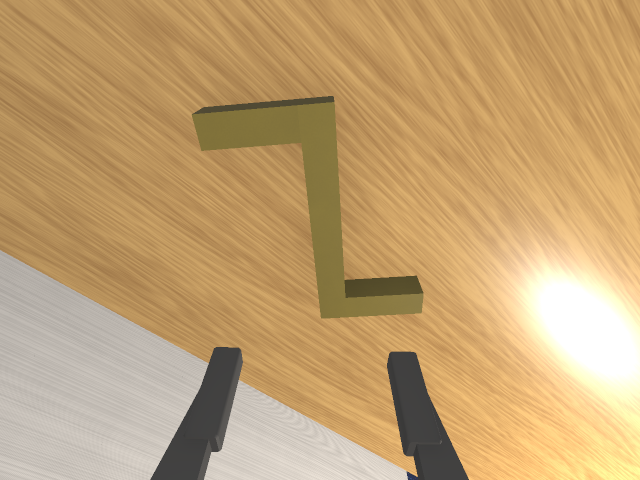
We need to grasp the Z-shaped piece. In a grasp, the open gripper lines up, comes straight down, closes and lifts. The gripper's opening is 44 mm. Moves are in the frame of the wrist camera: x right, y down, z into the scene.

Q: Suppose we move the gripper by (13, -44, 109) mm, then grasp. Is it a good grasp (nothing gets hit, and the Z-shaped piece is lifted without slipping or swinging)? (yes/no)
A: yes
